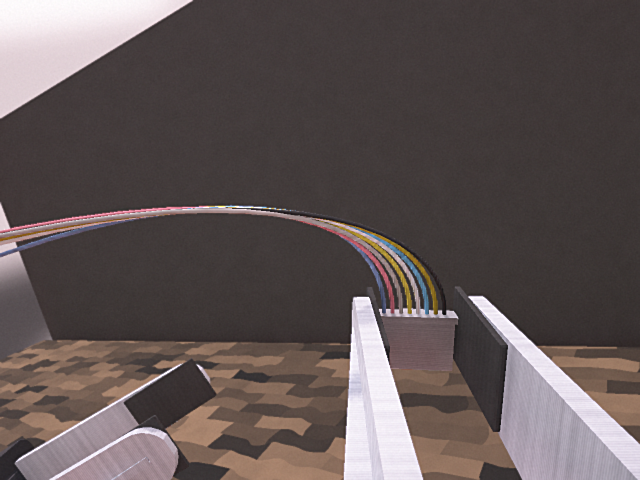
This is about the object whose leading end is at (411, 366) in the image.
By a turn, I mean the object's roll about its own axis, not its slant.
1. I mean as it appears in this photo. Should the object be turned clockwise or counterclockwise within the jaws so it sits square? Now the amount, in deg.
5° counterclockwise
